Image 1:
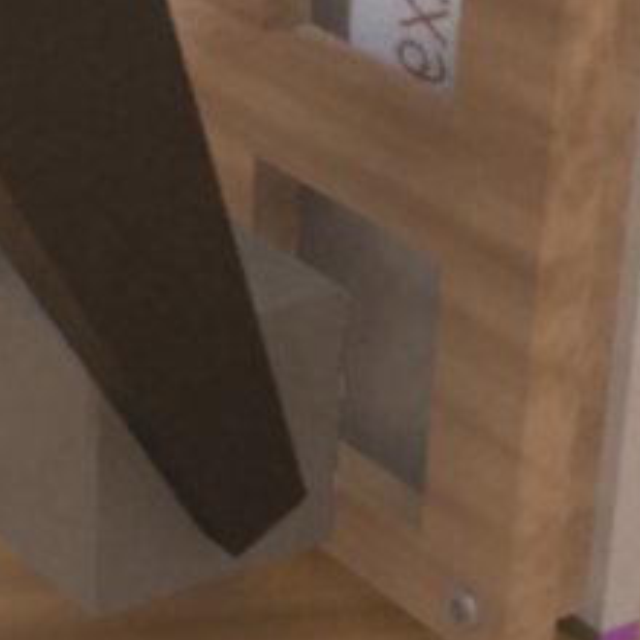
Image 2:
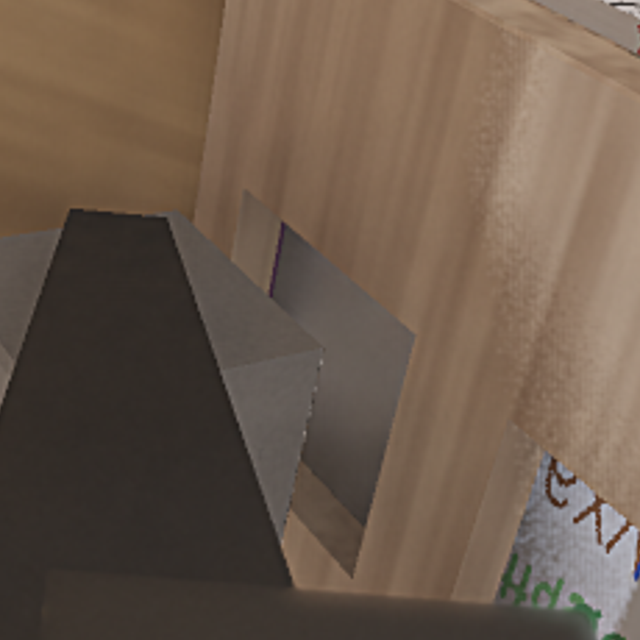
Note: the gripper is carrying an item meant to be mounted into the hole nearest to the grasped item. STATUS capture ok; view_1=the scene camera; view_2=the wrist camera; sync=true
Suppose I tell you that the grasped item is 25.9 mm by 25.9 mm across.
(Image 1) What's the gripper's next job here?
It's lined up and straight, so slide it straight in.
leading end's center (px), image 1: [262, 360]
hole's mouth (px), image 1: [336, 345]
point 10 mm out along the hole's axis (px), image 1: [251, 370]
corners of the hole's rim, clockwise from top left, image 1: [254, 154], [442, 262], [421, 543], [243, 418]
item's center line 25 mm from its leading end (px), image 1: [37, 425]
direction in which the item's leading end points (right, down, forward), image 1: [0.83, -0.23, 0.50]
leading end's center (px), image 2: [232, 385]
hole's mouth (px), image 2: [296, 379]
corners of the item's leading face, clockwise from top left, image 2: [186, 219], [324, 348], [278, 557], [158, 414]
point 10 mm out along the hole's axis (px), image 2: [212, 398]
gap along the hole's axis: 7.9 mm
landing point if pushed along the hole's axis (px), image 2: [298, 370]
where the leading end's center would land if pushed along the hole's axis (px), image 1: [329, 341]
